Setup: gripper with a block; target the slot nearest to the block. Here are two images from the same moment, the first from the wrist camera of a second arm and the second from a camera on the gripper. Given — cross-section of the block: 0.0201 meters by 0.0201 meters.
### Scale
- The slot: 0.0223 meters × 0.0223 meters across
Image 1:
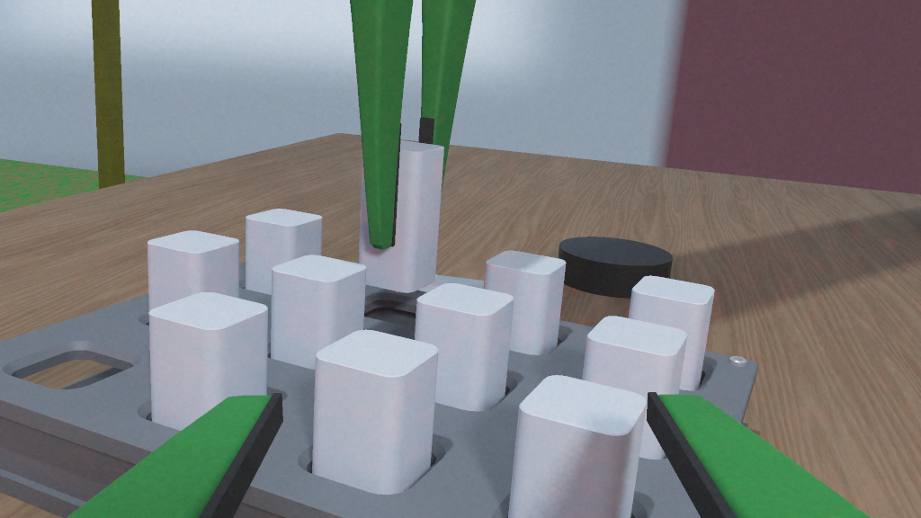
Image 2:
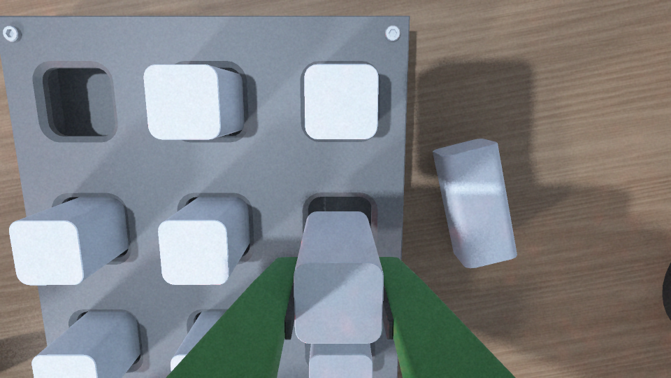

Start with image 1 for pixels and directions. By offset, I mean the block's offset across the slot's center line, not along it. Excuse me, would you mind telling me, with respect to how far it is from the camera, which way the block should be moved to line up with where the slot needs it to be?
Farther from the camera

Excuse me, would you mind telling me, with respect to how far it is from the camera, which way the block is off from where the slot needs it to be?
Too near the camera

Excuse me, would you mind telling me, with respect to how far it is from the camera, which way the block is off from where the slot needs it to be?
Too near the camera
